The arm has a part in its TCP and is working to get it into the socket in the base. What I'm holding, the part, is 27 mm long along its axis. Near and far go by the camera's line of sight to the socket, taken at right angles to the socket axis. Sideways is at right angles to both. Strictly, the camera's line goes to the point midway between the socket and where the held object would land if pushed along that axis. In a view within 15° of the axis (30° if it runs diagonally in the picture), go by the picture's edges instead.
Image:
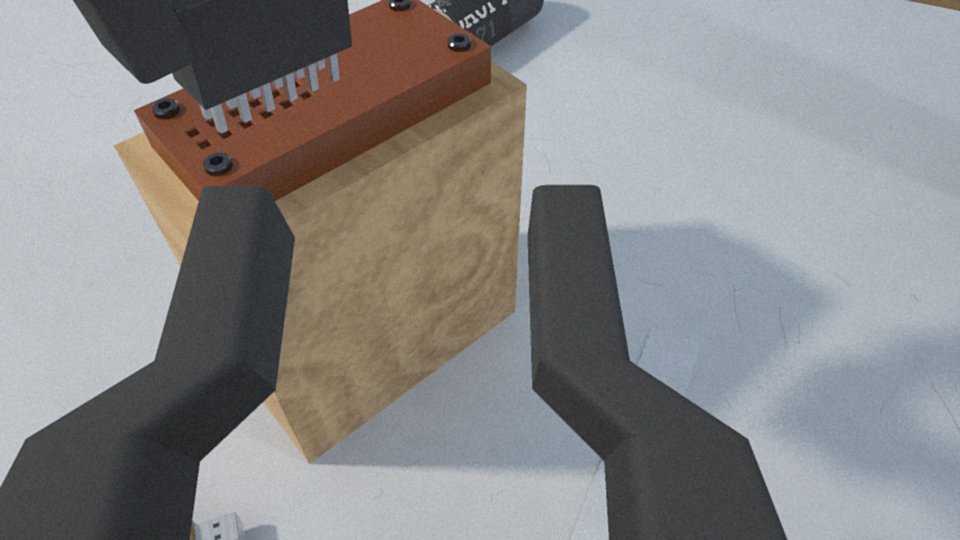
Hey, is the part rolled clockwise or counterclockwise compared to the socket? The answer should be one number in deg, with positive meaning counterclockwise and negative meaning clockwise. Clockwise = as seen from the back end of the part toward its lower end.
2

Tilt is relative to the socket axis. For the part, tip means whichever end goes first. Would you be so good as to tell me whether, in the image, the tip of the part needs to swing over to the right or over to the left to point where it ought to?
It needs to swing 4° over to the right.

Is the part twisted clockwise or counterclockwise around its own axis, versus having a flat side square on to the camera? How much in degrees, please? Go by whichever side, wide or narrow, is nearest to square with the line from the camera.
25° counterclockwise

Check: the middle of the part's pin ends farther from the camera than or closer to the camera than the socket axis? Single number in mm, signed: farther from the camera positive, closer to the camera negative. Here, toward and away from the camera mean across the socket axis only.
-14.2

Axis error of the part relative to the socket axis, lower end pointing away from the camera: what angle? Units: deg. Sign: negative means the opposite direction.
2

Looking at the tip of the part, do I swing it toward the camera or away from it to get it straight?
Toward

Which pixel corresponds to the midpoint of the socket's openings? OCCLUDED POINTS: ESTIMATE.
(251, 112)

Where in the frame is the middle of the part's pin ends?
(273, 96)

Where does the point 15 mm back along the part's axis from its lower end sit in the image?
(259, 29)

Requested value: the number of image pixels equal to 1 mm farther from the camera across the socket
2.8

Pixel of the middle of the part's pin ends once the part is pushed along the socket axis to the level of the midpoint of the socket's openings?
(288, 146)
